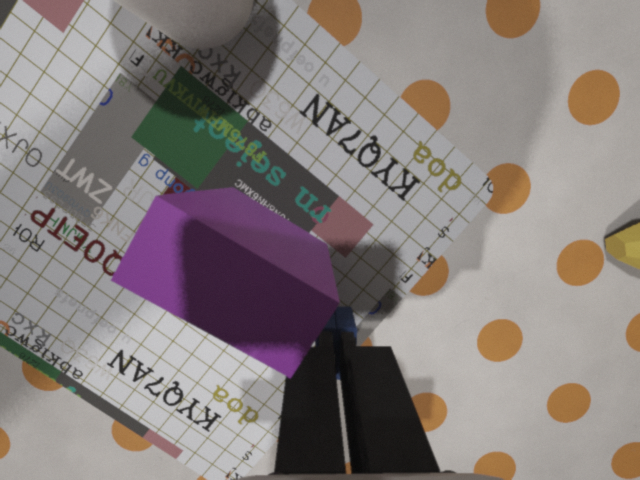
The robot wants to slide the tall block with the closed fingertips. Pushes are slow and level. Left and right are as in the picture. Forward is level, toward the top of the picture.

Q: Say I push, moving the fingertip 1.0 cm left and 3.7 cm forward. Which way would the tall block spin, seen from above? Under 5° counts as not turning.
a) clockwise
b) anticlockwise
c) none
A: b
